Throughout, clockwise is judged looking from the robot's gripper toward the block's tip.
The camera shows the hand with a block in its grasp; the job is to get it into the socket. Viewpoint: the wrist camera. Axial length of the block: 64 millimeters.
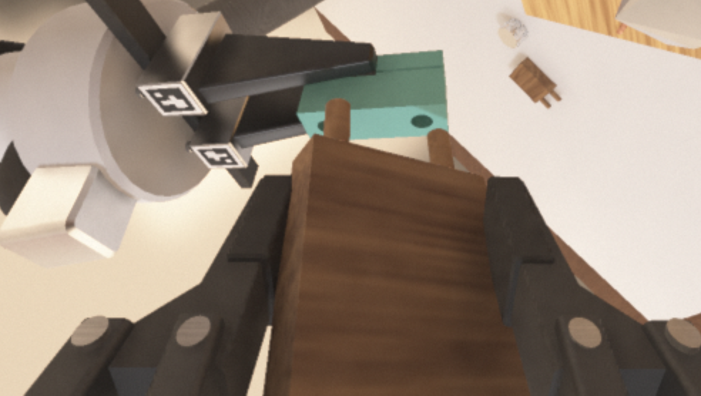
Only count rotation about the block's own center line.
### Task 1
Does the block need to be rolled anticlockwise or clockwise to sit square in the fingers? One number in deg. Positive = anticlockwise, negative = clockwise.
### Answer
30
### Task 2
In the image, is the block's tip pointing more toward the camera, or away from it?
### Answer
away
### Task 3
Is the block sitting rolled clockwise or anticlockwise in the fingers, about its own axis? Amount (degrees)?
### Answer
30° clockwise
